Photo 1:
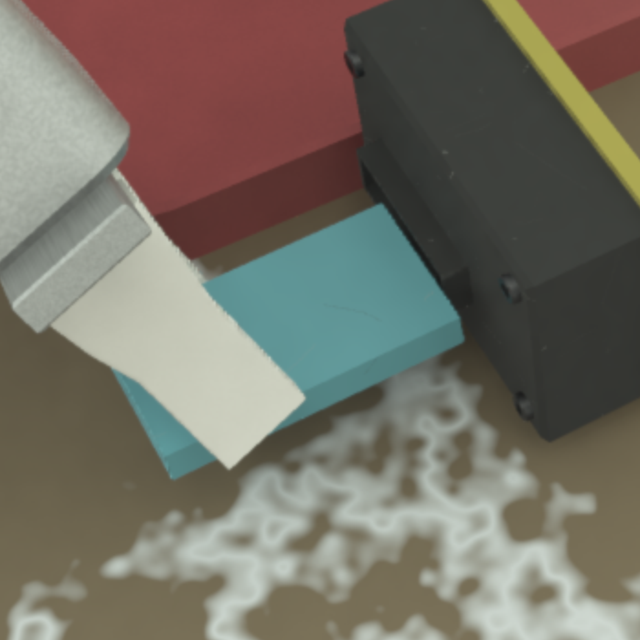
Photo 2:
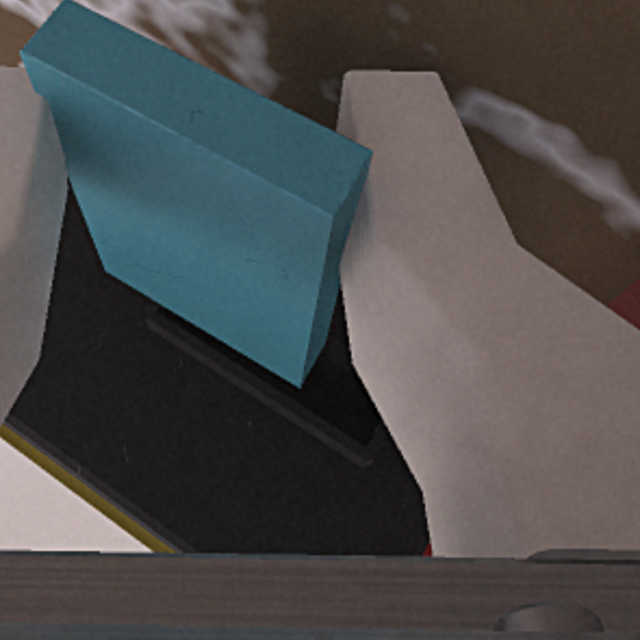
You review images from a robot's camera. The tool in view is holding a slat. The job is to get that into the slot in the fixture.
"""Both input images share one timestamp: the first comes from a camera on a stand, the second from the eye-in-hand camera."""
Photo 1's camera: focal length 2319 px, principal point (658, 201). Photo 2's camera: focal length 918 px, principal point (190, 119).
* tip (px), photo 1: (422, 271)
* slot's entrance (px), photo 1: (401, 230)
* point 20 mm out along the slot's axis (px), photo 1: (298, 278)
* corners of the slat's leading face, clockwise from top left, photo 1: (382, 202), (460, 317), (464, 341), (387, 227)
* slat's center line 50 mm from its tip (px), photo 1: (154, 395)
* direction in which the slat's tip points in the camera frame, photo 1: [0.86, -0.40, 0.31]
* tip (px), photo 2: (212, 306)
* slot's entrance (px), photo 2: (273, 349)
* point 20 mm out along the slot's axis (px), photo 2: (277, 299)
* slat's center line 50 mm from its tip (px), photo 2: (191, 120)
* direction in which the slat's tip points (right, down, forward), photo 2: [0.06, 0.49, 0.87]
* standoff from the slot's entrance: 0.8 mm
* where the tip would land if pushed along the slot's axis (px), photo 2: (212, 308)
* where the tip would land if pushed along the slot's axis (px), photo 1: (426, 269)

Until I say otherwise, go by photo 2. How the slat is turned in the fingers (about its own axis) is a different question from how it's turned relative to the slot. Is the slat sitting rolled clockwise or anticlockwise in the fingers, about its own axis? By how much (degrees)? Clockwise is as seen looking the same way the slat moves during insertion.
clockwise, 31°

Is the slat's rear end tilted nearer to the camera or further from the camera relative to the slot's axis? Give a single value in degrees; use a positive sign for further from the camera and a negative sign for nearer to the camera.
0

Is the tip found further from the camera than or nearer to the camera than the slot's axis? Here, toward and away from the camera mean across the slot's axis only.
further

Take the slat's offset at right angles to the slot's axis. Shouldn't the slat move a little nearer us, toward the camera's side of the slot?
Yes

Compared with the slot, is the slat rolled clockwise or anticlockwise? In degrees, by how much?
anticlockwise, 2°

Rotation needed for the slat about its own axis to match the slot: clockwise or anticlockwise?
clockwise
